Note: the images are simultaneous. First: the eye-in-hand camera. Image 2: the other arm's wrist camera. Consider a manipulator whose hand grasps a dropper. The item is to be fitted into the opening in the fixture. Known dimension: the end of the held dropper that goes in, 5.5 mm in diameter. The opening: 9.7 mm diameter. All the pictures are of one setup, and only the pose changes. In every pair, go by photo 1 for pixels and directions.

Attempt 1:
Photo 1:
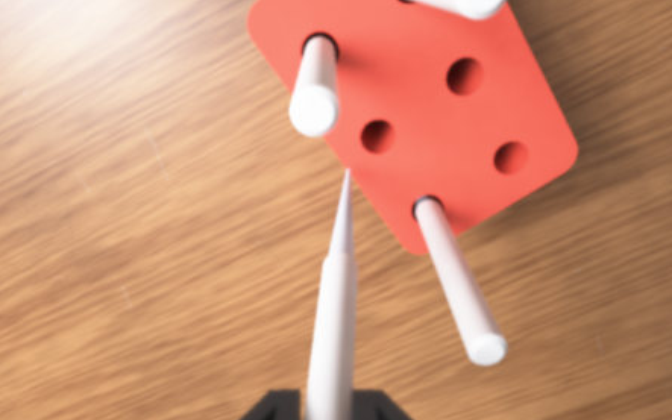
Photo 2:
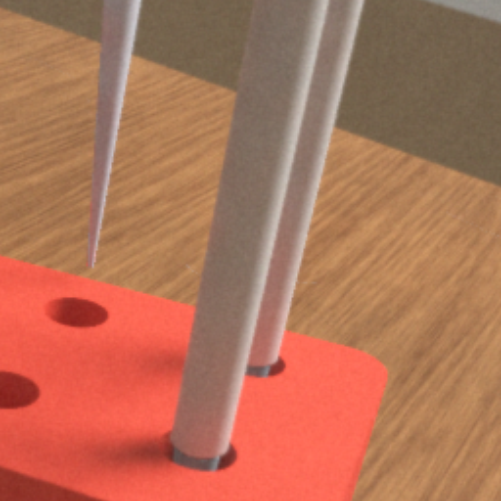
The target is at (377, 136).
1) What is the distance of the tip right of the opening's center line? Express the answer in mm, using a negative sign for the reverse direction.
-9.3

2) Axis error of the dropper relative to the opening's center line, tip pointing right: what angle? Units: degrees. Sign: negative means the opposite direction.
6

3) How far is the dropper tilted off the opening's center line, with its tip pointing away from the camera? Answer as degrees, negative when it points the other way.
-6

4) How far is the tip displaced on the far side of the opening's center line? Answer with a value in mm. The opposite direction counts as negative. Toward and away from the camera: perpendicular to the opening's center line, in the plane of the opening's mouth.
6.4
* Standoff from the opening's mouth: 2.5 mm

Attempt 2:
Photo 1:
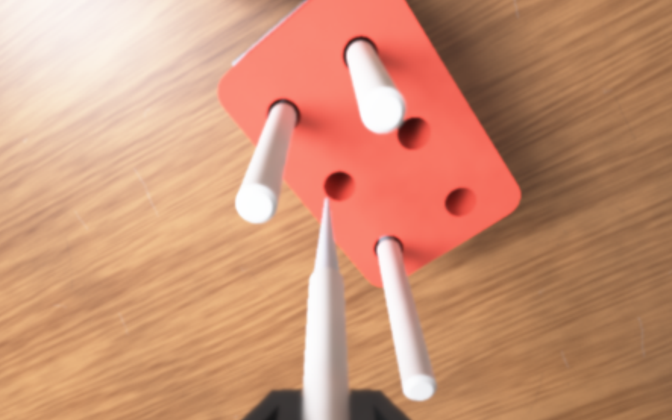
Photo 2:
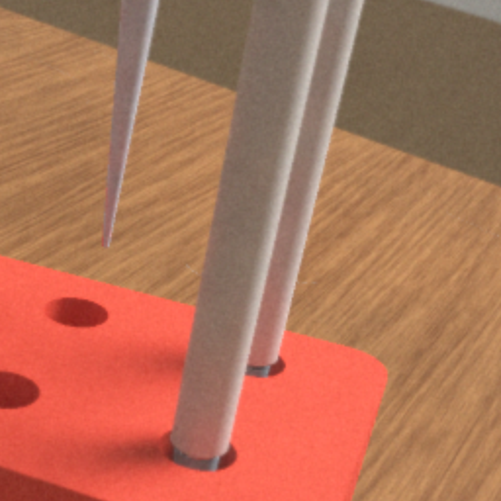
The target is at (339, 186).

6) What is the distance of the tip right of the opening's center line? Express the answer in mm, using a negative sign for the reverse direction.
-3.6

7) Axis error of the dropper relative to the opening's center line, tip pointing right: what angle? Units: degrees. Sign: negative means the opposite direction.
0

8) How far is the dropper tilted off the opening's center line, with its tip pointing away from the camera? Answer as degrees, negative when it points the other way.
-1
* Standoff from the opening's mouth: 10.0 mm

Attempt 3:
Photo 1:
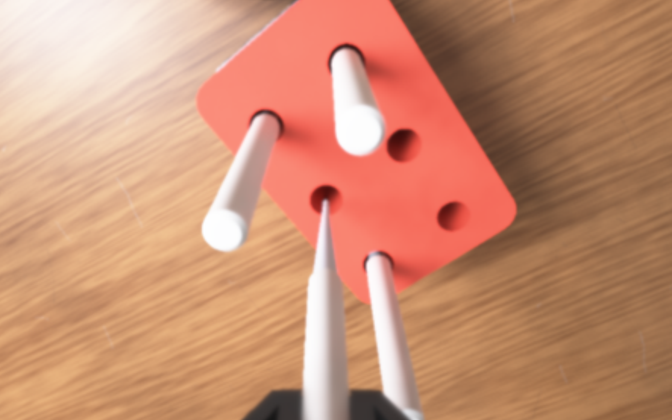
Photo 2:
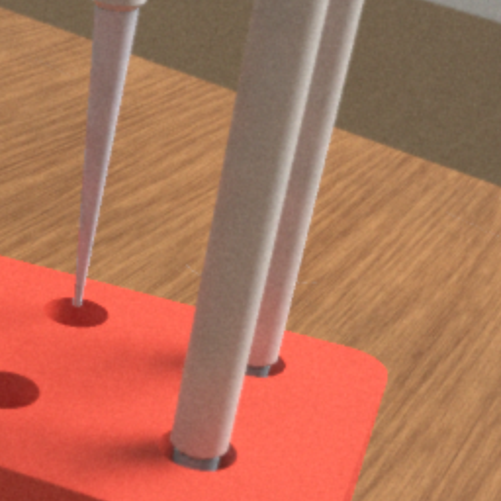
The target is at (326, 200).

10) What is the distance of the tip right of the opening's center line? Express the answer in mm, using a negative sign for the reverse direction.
0.0

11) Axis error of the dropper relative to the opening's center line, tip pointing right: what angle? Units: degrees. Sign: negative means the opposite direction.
0

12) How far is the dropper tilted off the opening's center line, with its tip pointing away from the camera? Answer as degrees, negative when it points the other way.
0

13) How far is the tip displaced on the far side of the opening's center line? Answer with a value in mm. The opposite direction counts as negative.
0.0
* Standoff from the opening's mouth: 1.2 mm

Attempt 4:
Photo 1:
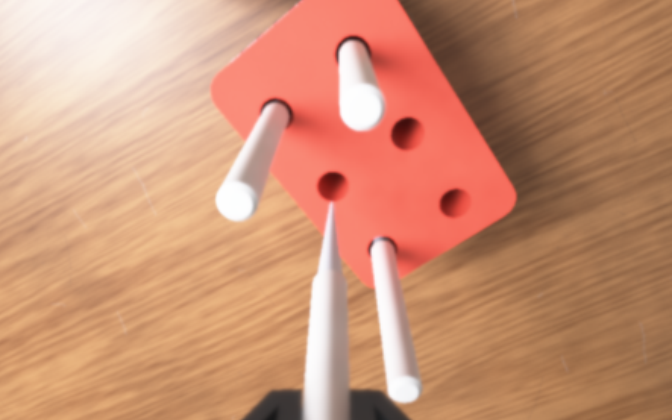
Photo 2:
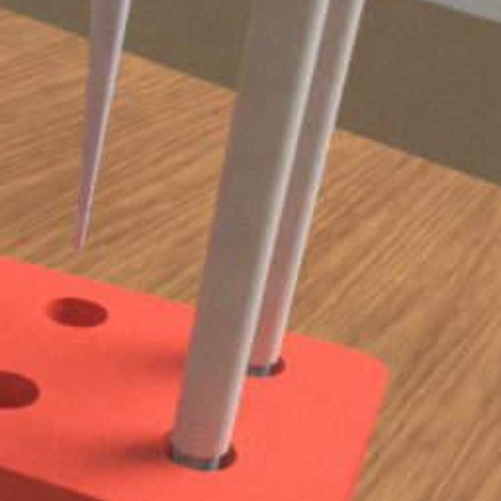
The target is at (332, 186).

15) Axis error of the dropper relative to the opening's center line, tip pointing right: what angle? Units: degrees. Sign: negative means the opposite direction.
0

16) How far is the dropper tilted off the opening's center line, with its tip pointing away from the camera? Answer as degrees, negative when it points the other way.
0

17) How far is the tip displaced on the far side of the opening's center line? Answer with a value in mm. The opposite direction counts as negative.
1.7
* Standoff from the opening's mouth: 9.4 mm

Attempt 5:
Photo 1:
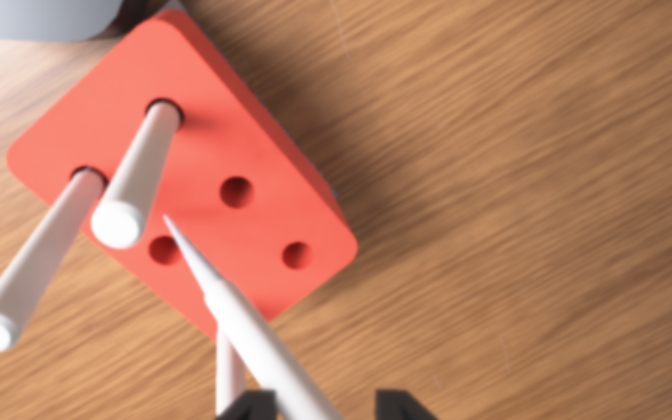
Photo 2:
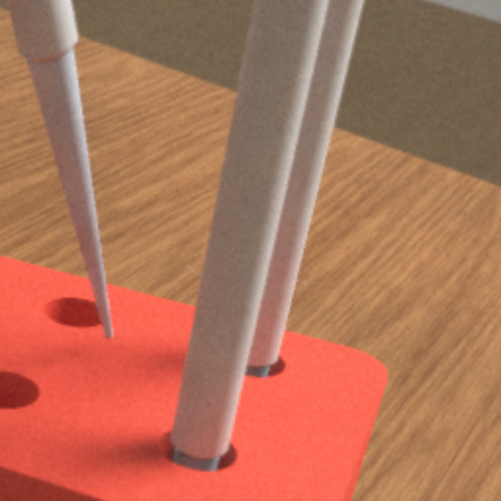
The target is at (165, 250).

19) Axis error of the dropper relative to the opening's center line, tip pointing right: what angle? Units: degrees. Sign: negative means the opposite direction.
-19

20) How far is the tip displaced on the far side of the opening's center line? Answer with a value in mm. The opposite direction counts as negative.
-11.2
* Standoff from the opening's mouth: 2.1 mm
